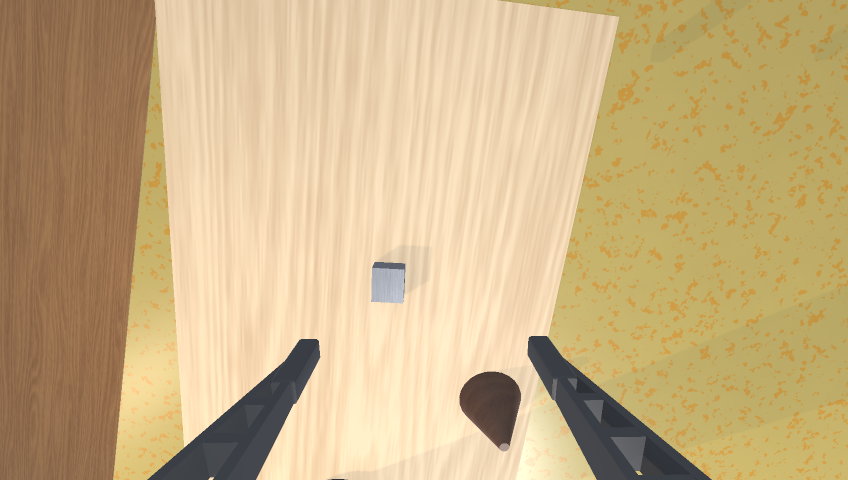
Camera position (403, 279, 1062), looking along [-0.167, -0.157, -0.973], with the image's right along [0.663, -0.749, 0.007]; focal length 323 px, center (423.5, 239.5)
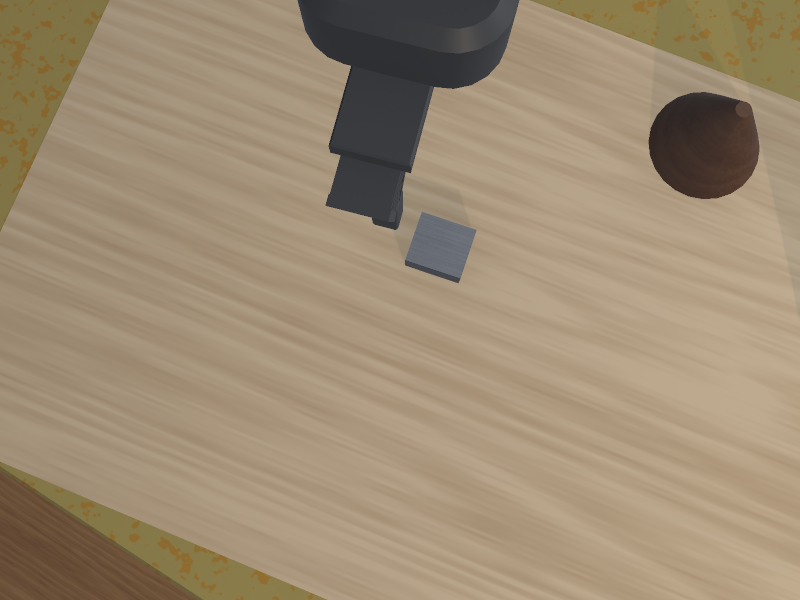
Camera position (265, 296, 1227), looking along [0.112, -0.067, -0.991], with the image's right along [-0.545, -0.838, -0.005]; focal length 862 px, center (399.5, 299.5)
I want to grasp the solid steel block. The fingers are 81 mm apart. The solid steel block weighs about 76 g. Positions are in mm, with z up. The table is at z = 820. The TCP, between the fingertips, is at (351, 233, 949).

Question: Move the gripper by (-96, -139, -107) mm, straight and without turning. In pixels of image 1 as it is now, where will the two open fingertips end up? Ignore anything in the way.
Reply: (423, 453) and (520, 452)

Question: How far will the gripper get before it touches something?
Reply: All the way
